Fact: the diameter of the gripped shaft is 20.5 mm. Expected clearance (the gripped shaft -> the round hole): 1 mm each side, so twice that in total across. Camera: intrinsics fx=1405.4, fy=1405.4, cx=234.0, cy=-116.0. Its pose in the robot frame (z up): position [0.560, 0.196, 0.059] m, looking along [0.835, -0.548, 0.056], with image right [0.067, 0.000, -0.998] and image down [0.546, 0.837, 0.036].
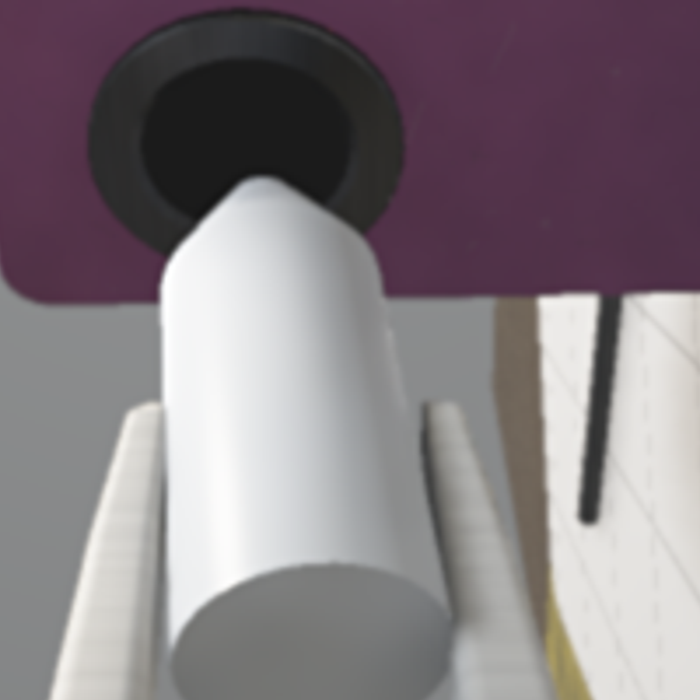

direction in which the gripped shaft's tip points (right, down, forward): [-0.06, -0.46, 0.88]
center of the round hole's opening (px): (245, 154)
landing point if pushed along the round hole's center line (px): (262, 161)
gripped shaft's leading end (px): (261, 204)
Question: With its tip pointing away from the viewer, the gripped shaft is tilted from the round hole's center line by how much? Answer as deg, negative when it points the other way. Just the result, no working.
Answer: -1.8
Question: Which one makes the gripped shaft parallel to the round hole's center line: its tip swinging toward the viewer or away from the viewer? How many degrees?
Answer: 1.8° away
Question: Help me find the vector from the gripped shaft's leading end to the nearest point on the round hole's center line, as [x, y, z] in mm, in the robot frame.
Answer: [-0.9, -0.6, 1.8]
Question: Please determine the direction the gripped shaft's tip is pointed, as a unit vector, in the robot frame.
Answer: [0.48, -0.87, 0.09]
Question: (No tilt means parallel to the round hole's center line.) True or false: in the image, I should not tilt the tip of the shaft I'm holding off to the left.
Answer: True
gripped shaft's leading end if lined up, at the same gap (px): (243, 195)
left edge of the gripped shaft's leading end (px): (229, 204)
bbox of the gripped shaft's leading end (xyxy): [229, 178, 293, 228]
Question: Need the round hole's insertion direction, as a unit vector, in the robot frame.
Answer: [0.52, -0.86, 0.00]
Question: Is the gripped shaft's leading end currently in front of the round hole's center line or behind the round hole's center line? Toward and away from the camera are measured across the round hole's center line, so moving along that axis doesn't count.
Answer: behind
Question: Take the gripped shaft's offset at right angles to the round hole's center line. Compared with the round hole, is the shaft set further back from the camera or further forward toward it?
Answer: Further back
